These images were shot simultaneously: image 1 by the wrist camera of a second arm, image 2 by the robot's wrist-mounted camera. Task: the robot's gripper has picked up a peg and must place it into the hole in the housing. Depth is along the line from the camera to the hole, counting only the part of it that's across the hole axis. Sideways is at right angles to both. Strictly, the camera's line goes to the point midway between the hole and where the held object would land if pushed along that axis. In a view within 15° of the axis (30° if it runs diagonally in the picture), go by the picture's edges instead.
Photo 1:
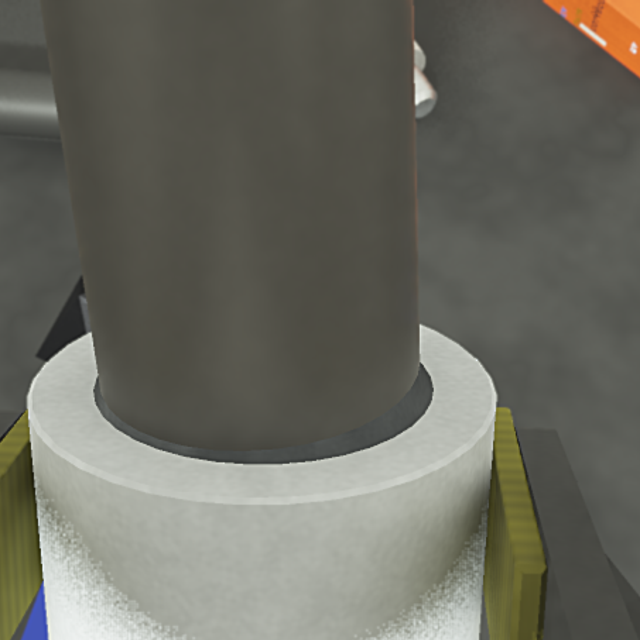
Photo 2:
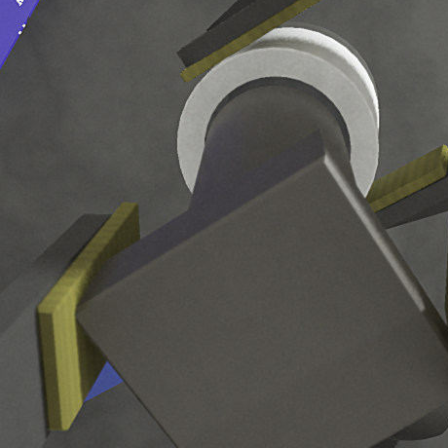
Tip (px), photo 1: (260, 364)
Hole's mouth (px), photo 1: (265, 383)
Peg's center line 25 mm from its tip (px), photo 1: (236, 83)
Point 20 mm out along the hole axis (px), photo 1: (263, 159)
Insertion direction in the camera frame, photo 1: [-0.03, 0.90, 0.44]
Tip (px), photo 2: (275, 154)
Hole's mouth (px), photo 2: (277, 149)
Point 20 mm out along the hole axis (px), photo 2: (266, 177)
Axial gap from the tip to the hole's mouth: 1.6 mm
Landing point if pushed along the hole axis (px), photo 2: (276, 152)
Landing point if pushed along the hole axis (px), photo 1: (260, 380)

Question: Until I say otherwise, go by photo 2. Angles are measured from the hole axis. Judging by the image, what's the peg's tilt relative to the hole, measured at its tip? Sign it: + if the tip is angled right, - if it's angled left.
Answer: -6°

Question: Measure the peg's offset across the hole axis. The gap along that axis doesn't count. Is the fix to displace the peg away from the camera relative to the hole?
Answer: No
